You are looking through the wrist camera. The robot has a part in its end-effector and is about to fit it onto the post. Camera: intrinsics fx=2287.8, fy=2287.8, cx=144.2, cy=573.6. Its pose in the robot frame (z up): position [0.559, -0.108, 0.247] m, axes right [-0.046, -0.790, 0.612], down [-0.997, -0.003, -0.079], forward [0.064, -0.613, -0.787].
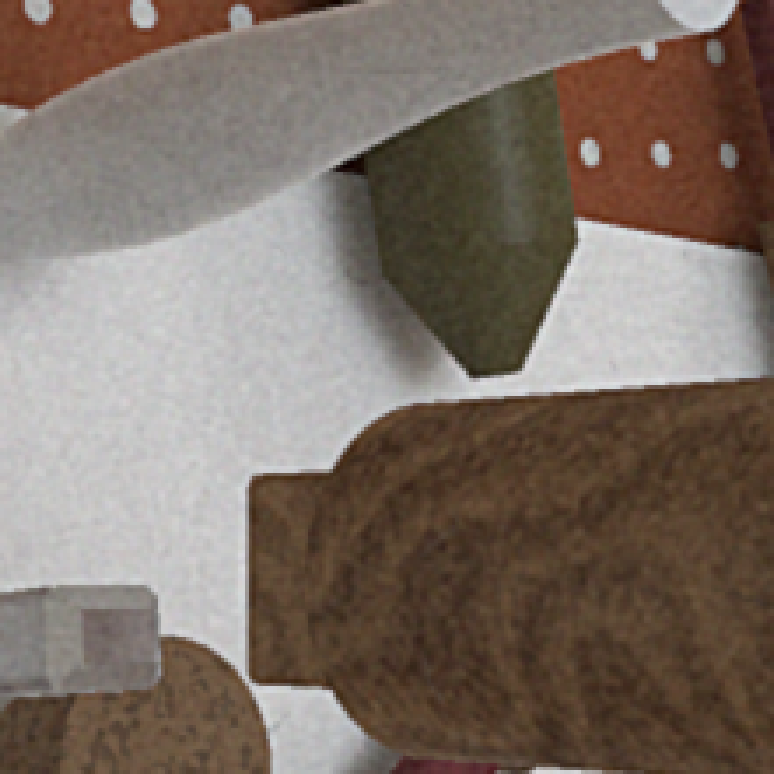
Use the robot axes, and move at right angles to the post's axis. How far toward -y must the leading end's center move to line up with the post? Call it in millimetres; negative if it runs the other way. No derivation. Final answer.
1

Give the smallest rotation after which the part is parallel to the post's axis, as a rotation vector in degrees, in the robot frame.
[-3, 5, 0]

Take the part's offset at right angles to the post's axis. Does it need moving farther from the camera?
Yes.

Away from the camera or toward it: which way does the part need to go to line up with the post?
away

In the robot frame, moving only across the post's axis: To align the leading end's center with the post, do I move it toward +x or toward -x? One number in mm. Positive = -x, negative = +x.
2

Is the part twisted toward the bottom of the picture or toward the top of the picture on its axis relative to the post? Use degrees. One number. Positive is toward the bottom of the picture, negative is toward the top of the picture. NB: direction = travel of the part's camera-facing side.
0

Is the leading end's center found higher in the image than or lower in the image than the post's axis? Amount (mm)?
Higher, 2 mm

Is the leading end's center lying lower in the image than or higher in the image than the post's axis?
Higher

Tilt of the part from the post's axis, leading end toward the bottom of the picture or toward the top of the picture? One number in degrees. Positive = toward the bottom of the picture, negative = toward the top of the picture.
-5

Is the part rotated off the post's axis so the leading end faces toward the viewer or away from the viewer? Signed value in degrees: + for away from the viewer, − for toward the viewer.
-2

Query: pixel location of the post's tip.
[119, 636]

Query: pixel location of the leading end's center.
[334, 580]

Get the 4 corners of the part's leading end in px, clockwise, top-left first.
[244, 473], [419, 481], [418, 679], [243, 685]

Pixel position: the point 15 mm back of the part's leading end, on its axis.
[526, 580]

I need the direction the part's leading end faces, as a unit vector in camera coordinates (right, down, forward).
[-0.65, 0.00, 0.76]

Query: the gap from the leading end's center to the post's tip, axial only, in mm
23 mm

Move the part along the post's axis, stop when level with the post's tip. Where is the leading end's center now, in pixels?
[107, 605]

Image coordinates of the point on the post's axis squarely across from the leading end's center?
[347, 614]
